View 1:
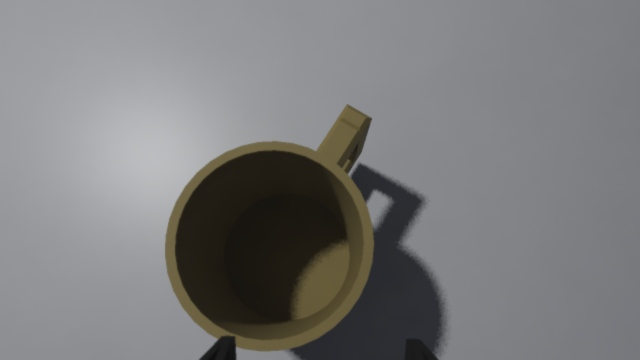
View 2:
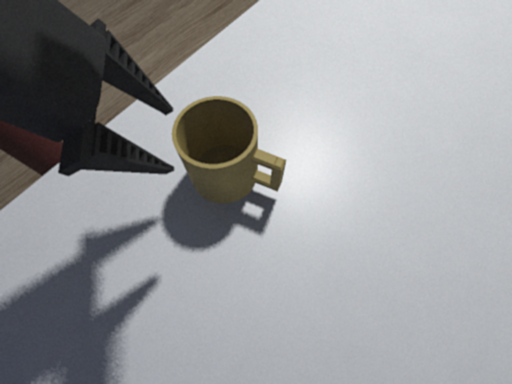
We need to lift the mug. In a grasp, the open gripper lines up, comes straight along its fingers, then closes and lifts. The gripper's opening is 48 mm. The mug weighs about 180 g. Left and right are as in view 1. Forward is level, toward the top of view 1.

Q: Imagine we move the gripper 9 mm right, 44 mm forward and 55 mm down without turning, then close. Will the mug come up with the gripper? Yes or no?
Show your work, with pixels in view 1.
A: Open fingertips: (285, 221) and (395, 222)
Their height above the table: 44 mm
Way in: clear.
The fingers overlap it by 44 mm from their tips.
Width at the pads: 9 mm
Once gripped, the pads press on it about 15° from head-on.
Weight: about 180 g
Center of mass: (288, 238)
The pads can hold that.
Answer: Yes

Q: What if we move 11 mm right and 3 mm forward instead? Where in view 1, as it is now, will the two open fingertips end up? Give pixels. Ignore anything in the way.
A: (275, 335) and (443, 338)

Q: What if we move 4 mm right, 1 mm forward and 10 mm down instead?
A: (257, 338) and (413, 341)
